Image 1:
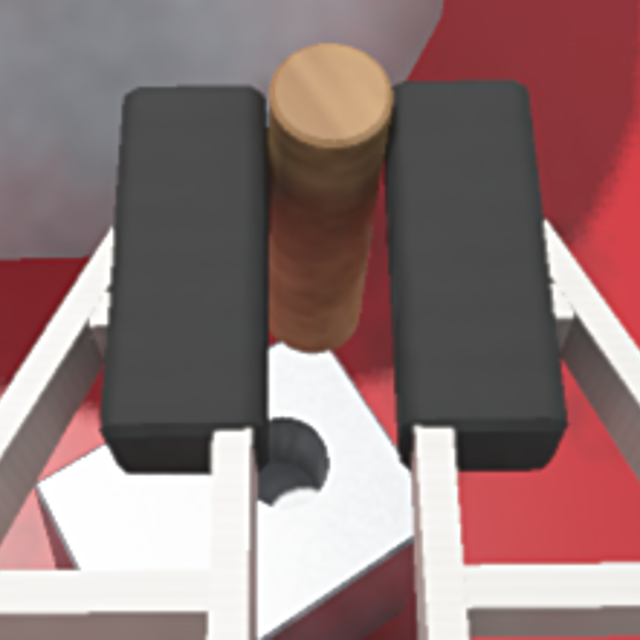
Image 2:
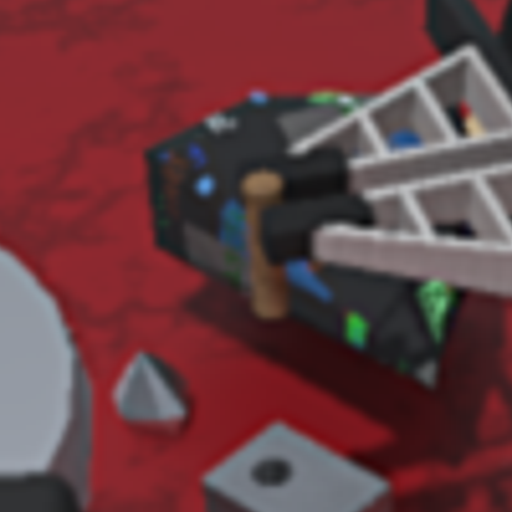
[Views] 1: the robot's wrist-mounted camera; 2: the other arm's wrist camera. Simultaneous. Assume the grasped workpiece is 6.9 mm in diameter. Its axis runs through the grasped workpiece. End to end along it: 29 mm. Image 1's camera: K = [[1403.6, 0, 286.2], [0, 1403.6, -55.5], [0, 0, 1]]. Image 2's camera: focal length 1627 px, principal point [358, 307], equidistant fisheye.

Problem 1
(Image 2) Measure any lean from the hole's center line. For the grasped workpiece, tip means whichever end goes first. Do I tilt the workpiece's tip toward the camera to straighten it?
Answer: Yes.
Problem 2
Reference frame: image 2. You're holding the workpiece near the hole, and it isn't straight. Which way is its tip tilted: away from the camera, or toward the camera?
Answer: away
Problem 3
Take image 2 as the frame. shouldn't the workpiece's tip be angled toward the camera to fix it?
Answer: yes
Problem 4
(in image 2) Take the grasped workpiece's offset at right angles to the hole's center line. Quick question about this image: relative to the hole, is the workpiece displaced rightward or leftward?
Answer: It's displaced rightward.
